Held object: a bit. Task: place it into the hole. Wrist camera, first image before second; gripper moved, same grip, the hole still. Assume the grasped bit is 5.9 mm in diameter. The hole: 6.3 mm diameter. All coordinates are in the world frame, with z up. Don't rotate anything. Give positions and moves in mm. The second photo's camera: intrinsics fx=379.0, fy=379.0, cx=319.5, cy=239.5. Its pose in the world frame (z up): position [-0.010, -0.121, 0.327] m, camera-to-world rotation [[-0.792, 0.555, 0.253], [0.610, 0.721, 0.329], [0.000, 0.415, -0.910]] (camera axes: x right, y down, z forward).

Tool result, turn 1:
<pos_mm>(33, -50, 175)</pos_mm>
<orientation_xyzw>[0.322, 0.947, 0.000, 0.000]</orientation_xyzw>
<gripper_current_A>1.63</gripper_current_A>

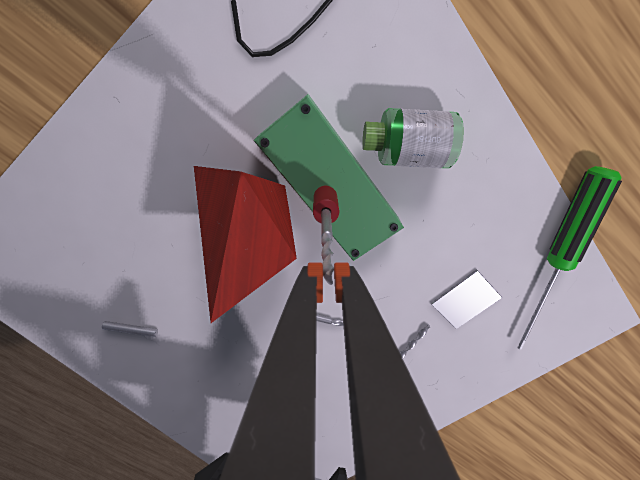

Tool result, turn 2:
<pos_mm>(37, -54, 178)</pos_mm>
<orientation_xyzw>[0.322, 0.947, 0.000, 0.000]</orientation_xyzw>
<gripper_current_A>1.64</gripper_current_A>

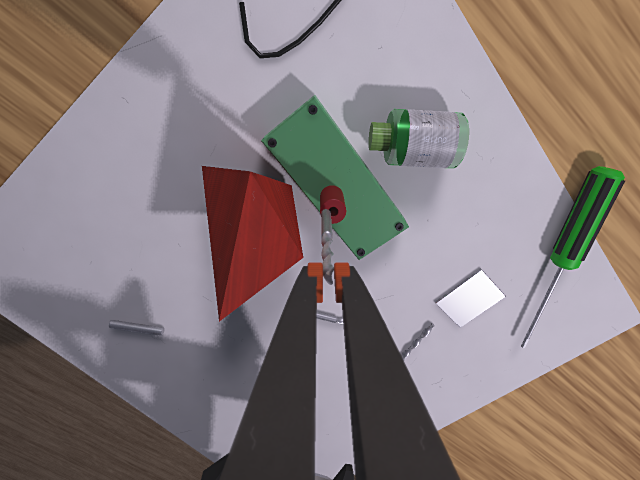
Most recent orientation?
[0.322, 0.947, 0.000, 0.000]

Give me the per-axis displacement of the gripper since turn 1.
(4, -4, 3)
